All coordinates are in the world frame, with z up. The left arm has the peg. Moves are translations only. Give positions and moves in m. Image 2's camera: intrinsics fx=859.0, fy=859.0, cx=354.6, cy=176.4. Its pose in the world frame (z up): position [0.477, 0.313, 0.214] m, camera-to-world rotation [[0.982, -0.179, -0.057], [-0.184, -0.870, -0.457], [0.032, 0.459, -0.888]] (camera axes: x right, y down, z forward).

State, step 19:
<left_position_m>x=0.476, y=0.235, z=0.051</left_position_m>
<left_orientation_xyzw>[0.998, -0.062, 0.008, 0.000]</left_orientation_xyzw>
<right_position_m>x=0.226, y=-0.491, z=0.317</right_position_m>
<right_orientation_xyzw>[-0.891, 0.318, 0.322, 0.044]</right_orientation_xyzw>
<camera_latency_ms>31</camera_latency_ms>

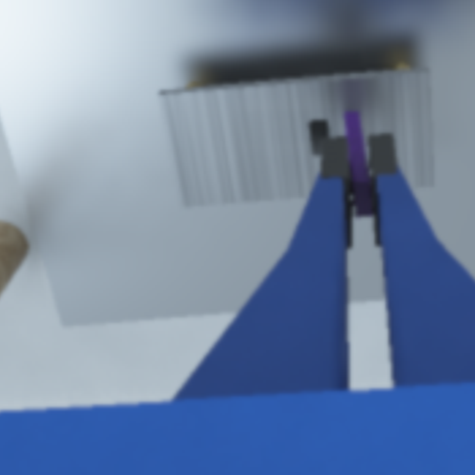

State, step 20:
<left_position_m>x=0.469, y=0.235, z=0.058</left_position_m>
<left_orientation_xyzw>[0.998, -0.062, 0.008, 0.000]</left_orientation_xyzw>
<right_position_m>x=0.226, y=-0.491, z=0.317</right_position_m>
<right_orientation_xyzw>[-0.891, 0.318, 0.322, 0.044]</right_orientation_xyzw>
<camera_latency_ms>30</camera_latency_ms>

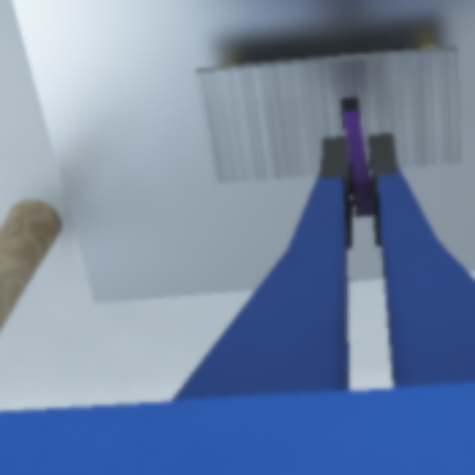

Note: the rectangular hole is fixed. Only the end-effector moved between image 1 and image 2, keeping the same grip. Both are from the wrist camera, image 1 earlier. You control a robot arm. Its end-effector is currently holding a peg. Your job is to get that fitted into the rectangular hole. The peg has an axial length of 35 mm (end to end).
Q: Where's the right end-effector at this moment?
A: x=0.226, y=-0.491, z=0.317

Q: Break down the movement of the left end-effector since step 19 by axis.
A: x=-0.007, y=0.000, z=0.007

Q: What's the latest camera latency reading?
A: 30 ms

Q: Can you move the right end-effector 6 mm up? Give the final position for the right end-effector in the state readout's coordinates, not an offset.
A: x=0.226, y=-0.491, z=0.323
